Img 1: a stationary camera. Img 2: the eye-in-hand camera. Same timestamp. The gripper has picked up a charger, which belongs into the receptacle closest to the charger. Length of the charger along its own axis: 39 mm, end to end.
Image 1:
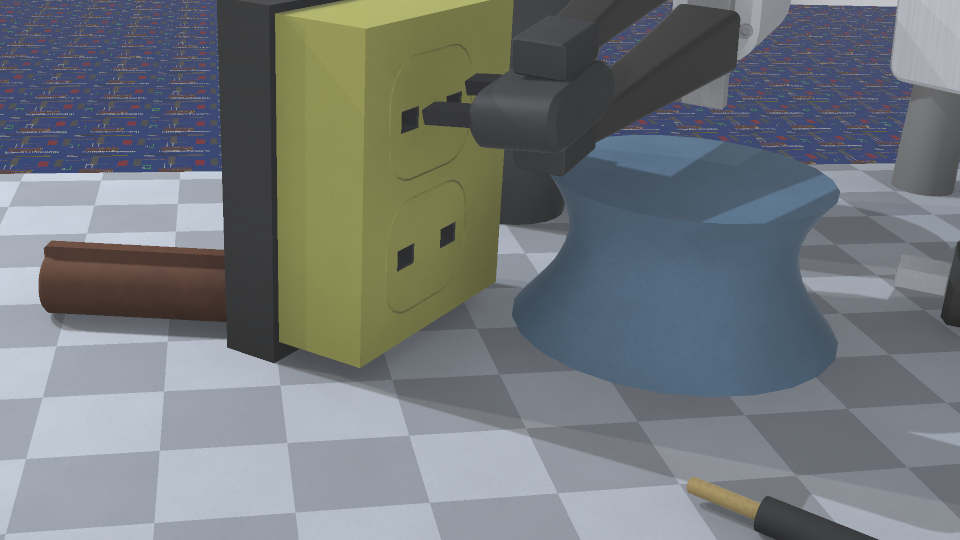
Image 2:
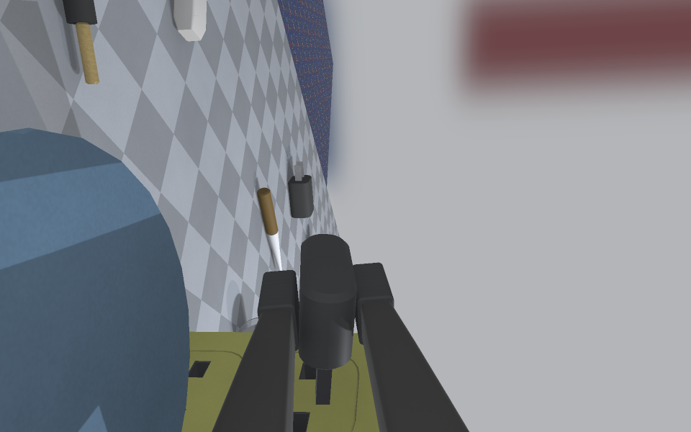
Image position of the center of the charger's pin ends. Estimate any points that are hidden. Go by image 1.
[449, 98]

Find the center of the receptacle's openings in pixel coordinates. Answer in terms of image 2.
[304, 394]

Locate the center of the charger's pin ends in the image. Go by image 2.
[321, 371]

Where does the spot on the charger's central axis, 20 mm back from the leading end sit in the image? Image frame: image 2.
[324, 317]

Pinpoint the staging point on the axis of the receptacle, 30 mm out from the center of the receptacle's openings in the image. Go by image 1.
[532, 131]

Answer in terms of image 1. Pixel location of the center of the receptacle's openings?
[432, 111]

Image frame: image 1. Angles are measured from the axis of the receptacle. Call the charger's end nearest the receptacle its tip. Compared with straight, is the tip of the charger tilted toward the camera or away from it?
The tip is tilted 2° away from the camera.

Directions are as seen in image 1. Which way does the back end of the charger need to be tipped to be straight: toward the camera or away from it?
The back end needs to be tipped away from the camera.

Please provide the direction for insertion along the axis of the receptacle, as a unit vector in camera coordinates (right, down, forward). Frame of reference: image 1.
[-0.87, -0.23, 0.44]

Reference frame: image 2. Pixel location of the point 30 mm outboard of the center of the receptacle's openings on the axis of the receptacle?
[295, 313]

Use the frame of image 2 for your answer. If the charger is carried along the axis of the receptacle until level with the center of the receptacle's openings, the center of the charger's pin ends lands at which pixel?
[322, 388]

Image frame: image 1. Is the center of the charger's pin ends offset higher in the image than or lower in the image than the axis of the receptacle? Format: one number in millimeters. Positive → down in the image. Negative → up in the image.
-4.4

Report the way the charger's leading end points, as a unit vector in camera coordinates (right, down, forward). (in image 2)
[-0.06, 0.92, 0.39]

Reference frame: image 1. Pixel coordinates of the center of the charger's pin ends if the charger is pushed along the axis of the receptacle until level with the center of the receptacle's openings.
[427, 93]

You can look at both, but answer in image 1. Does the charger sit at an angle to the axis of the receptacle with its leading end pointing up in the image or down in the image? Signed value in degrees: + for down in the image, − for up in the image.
+6

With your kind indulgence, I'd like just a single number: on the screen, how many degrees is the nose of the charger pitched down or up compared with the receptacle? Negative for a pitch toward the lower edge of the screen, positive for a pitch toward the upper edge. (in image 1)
-6°

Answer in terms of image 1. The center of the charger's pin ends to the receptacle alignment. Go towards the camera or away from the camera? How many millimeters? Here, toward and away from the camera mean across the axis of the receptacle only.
4.4 mm away

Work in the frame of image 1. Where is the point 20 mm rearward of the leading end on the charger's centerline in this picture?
[517, 102]

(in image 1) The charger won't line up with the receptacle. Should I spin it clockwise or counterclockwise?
Spin it 9° clockwise.

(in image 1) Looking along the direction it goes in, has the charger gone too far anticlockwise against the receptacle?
Yes

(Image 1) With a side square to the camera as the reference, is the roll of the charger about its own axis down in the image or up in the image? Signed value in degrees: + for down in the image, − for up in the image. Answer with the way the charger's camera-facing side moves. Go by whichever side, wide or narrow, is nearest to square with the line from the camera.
+21

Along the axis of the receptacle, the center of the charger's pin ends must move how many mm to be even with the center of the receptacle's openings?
6.9 mm
